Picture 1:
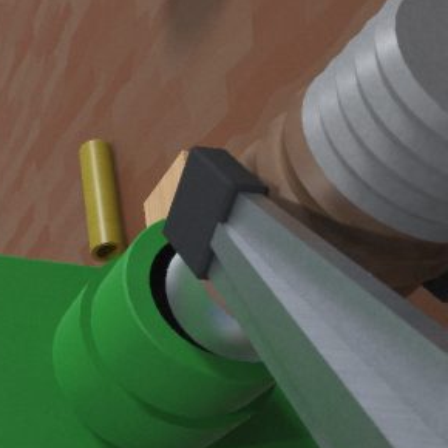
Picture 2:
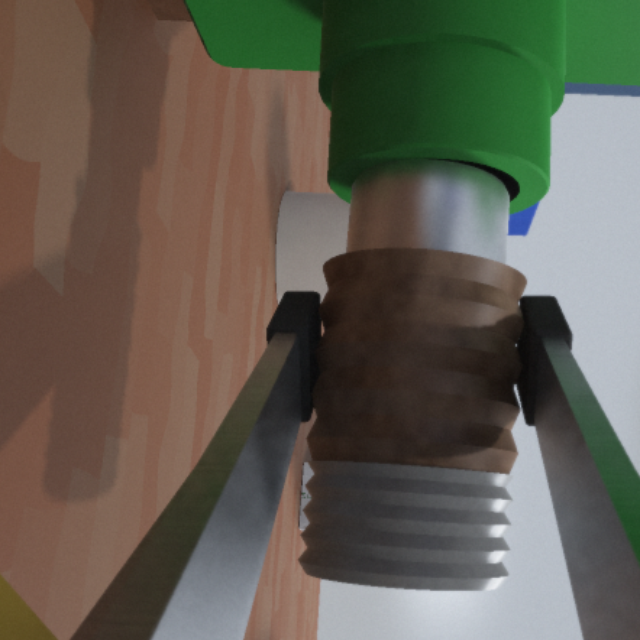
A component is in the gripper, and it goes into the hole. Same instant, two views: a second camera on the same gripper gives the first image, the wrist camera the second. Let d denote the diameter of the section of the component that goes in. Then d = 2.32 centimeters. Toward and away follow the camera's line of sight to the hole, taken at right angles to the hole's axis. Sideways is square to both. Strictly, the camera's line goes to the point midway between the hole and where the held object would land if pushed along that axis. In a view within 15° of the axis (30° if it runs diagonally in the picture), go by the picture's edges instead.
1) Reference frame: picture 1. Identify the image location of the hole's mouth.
(220, 293)
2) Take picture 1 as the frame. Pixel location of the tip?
(230, 301)
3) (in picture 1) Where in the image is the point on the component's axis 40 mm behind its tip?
(406, 151)
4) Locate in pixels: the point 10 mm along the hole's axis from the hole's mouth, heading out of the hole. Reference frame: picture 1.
(252, 261)
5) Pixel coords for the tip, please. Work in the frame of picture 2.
(431, 189)
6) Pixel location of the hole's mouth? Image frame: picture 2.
(438, 189)
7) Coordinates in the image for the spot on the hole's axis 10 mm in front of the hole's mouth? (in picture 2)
(436, 254)
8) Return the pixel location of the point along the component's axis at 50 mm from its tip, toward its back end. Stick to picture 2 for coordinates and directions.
(405, 535)
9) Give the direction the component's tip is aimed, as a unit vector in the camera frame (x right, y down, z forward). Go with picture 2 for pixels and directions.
[0.07, -0.98, 0.18]
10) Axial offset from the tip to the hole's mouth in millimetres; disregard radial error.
1 mm
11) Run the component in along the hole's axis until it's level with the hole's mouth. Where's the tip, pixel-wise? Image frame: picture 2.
(431, 185)
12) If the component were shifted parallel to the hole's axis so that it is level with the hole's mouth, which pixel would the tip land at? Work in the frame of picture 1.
(228, 303)
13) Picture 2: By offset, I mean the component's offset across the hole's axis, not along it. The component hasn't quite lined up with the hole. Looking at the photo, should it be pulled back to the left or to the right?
It should be pulled back to the right.
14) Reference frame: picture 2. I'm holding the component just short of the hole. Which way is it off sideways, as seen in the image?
Left.
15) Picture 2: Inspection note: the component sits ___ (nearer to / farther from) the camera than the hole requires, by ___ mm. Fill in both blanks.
Nearer to, 2 mm
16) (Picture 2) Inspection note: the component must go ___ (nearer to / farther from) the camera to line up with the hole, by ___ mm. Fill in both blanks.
Farther from, 2 mm
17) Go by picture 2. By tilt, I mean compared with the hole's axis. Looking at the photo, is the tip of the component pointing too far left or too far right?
It's pointing too far right.
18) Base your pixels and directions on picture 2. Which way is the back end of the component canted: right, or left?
It's canted left.
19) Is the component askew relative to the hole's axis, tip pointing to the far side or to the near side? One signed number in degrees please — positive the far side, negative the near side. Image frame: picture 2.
1
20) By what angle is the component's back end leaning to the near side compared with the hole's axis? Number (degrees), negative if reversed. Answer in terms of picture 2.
1
